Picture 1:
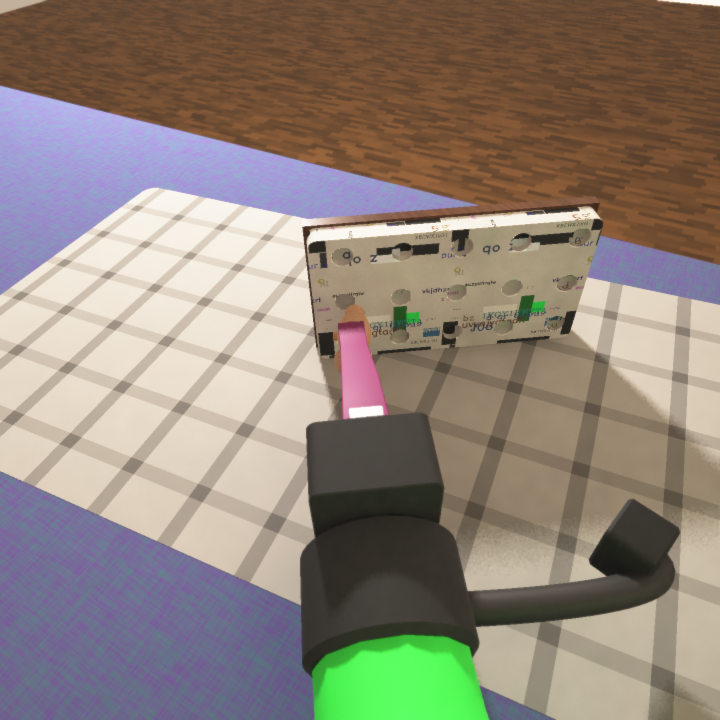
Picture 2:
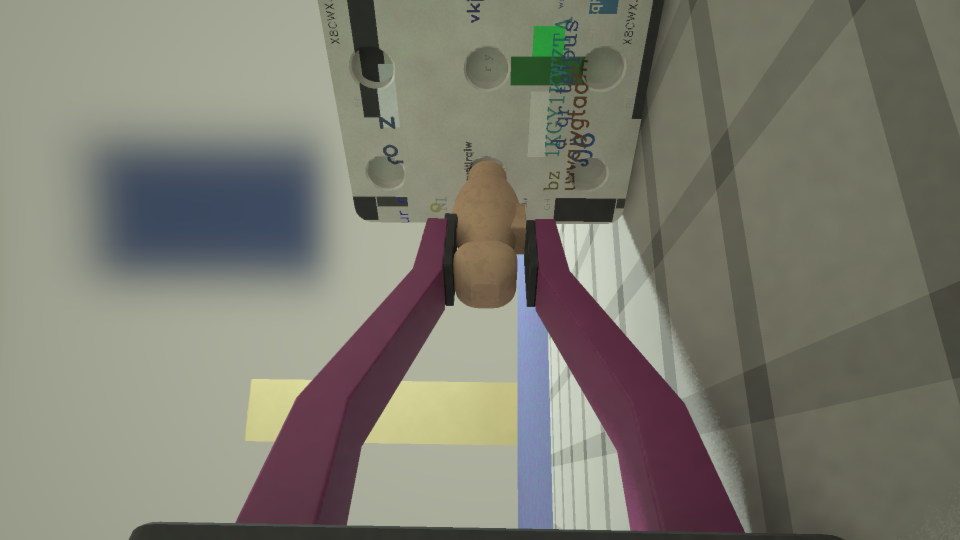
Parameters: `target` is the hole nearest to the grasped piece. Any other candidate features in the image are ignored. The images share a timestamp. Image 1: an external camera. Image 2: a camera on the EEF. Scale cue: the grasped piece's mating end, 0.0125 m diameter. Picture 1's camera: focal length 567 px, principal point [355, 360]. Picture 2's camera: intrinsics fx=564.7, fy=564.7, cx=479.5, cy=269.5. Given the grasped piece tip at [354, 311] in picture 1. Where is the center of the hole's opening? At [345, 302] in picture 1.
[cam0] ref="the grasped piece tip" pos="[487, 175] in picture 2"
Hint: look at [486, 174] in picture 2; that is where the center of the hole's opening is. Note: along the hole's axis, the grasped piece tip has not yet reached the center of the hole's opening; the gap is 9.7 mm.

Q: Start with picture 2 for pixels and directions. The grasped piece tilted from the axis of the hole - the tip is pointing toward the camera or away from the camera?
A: Toward
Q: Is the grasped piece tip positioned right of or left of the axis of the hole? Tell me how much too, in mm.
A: Right, 0.3 mm
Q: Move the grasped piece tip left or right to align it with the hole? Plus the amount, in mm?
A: Left, 0.3 mm
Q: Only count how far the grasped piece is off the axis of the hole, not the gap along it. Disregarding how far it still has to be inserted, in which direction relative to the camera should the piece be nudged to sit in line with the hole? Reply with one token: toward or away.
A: away
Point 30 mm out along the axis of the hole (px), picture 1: [348, 332]
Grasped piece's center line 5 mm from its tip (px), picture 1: [354, 316]
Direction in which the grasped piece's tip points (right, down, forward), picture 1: [0.01, -0.71, 0.71]
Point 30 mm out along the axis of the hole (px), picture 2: [485, 224]
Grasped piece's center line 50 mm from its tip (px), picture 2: [485, 288]
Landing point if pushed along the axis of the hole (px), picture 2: [487, 160]
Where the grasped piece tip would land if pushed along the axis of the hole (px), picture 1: [353, 302]
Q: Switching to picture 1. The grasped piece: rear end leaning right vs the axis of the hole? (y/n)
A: No
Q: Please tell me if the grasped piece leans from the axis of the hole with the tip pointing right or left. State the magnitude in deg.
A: Right, 6°
